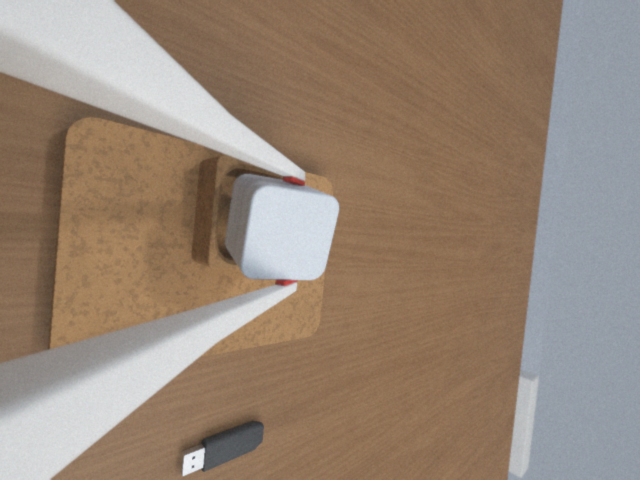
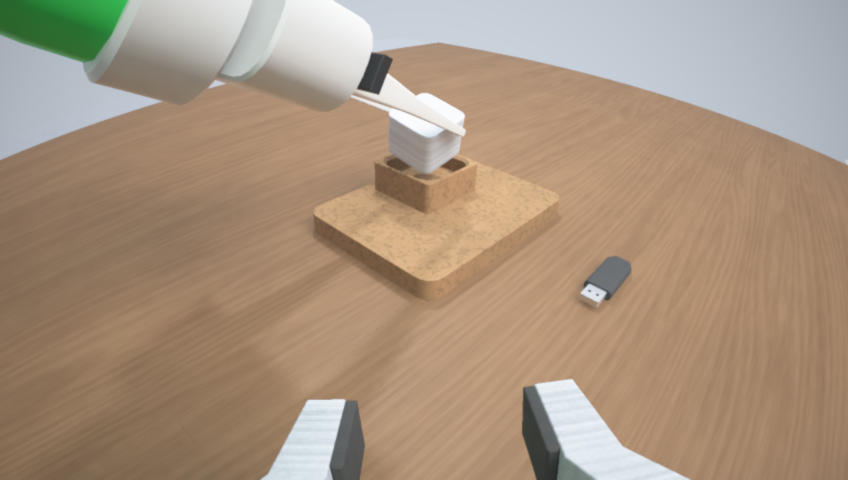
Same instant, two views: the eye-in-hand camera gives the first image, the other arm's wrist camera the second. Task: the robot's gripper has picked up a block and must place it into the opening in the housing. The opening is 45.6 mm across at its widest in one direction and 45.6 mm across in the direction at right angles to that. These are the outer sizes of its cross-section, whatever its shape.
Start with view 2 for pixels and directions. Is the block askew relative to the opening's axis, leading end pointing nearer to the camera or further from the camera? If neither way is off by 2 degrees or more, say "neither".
further
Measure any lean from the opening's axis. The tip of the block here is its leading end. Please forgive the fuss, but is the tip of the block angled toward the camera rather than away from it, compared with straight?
No
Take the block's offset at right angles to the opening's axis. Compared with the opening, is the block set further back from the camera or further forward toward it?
Further forward
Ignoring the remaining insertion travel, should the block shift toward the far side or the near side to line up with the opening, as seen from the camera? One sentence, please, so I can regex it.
It should shift toward the far side.
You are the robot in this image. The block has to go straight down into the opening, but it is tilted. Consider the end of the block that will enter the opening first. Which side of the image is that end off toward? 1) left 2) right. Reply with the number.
1
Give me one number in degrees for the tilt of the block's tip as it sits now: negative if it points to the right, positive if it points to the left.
+3°
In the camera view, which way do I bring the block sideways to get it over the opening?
To the right
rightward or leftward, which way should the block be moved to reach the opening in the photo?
rightward
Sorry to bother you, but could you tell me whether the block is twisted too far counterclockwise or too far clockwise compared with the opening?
Counterclockwise
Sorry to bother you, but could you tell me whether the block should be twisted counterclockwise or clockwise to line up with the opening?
Clockwise
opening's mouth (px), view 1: (263, 217)
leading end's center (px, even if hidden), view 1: (268, 217)
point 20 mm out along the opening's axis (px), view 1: (286, 219)
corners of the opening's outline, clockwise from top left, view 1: (226, 163), (302, 181), (294, 262), (217, 260)
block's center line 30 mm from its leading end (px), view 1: (291, 236)
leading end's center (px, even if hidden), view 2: (423, 149)
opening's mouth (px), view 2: (426, 161)
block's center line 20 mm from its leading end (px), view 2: (425, 127)
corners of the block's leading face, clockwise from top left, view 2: (385, 149), (421, 126), (461, 150), (425, 176)
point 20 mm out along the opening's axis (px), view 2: (427, 134)
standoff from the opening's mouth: 9.5 mm
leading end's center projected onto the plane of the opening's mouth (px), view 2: (423, 162)
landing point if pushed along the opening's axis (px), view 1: (258, 217)
